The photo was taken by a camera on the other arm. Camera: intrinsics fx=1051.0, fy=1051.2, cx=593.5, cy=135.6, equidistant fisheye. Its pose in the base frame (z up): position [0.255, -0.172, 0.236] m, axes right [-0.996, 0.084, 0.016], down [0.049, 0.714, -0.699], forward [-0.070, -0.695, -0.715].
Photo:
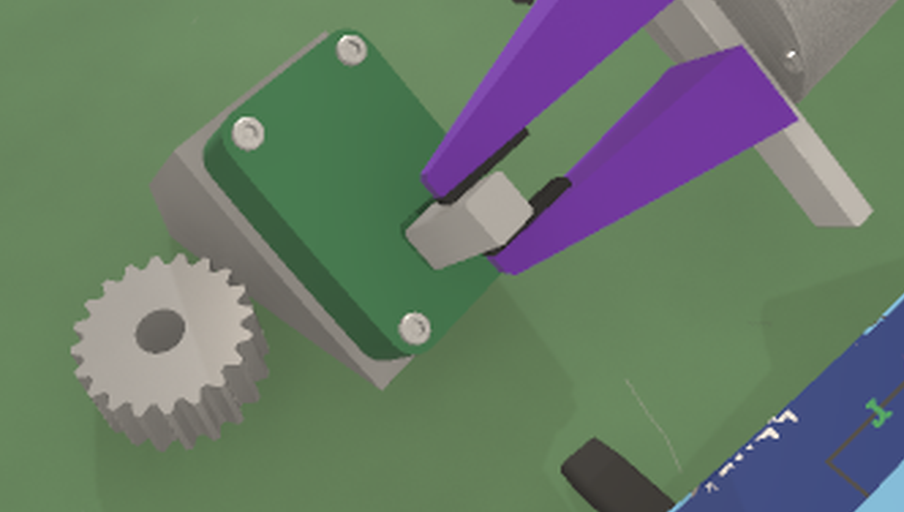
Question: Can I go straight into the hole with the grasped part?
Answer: Not yet. Shift the grasped part 0.6 mm up in the image and 0.8 mm away from the camera. Then guide it straight in.
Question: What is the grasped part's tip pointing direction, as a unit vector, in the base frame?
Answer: [0.50, -0.41, -0.76]
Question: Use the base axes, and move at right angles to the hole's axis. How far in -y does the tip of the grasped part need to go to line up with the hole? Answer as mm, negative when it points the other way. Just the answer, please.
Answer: +0.9
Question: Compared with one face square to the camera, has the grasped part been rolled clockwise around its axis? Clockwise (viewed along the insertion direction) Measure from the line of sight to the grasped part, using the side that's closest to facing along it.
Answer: No
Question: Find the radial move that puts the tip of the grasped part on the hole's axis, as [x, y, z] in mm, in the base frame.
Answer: [-0.4, -0.9, 0.2]
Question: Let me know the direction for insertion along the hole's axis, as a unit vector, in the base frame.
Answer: [0.50, -0.41, -0.76]
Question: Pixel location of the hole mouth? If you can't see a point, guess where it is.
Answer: (434, 233)
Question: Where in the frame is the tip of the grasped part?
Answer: (436, 236)
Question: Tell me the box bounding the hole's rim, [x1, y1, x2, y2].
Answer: [396, 193, 471, 274]
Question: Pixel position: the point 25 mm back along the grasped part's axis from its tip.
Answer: (492, 211)
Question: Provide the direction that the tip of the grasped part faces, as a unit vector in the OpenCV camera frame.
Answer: [-0.55, 0.27, 0.79]
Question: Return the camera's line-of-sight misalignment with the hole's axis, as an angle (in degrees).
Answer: 27°
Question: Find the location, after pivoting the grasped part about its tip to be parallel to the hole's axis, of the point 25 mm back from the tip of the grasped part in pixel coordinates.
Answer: (492, 211)
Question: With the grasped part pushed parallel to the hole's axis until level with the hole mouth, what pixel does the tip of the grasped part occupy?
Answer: (432, 237)
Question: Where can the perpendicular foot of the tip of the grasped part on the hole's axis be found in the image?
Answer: (438, 232)
